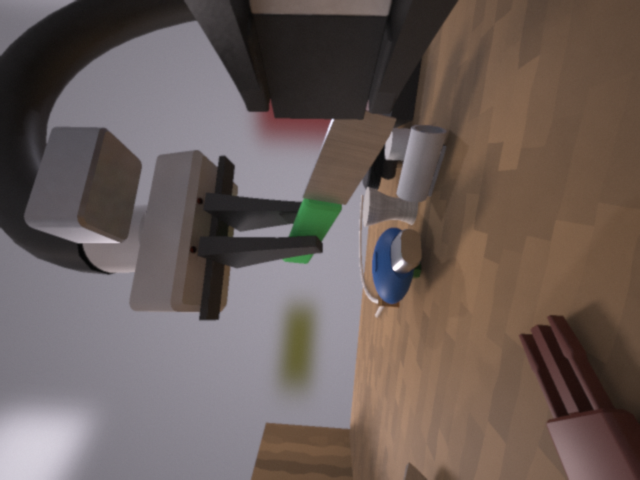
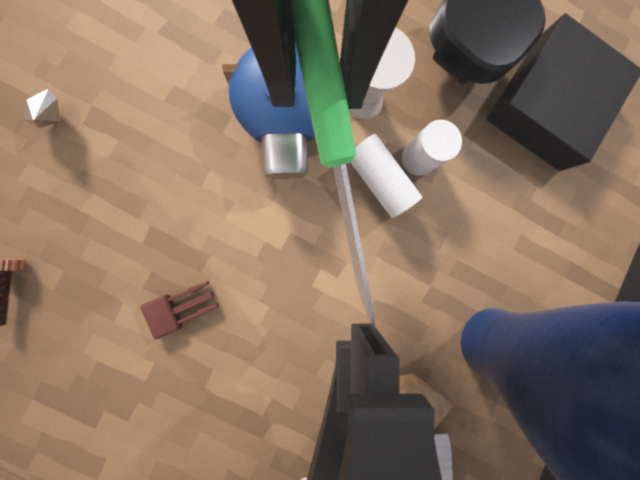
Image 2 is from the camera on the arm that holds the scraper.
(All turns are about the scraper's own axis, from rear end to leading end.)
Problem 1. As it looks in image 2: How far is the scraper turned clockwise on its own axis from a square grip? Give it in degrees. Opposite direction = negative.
-2
